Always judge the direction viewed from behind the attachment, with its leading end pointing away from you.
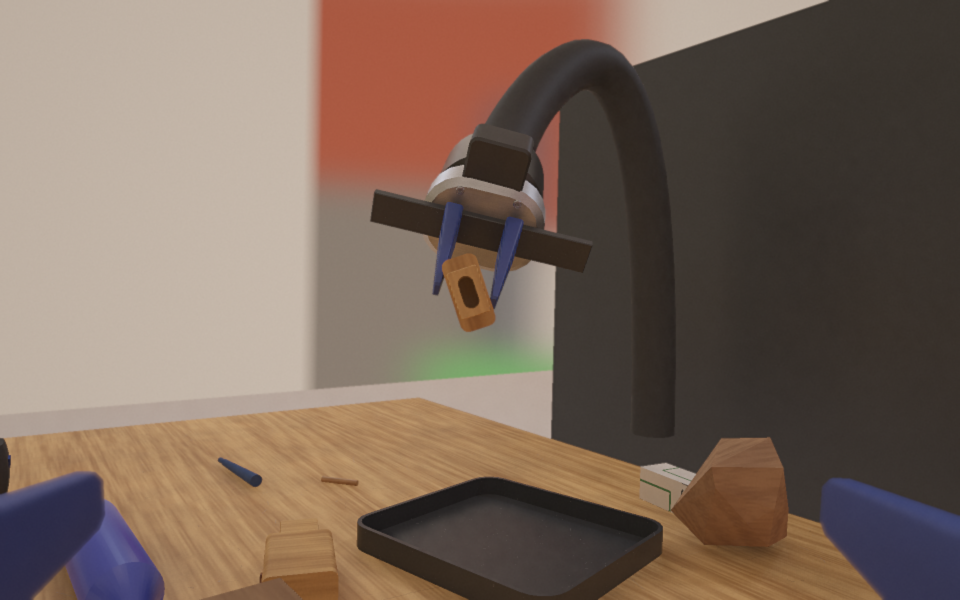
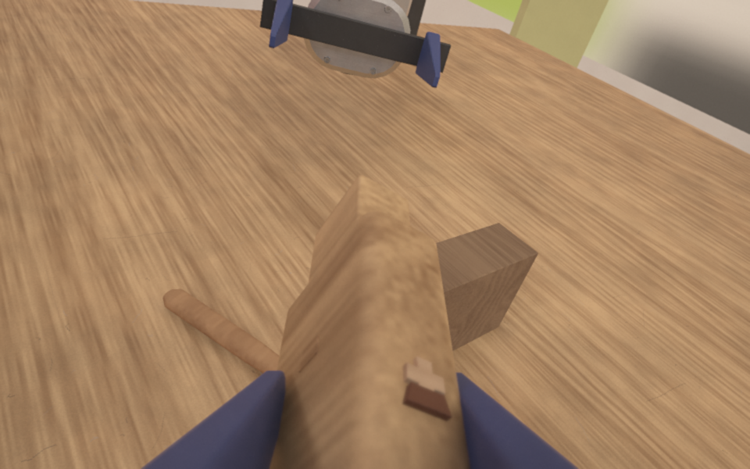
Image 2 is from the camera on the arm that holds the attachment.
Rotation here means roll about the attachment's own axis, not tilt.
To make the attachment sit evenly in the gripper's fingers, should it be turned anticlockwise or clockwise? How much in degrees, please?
anticlockwise, 31.6°

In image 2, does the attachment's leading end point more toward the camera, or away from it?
away
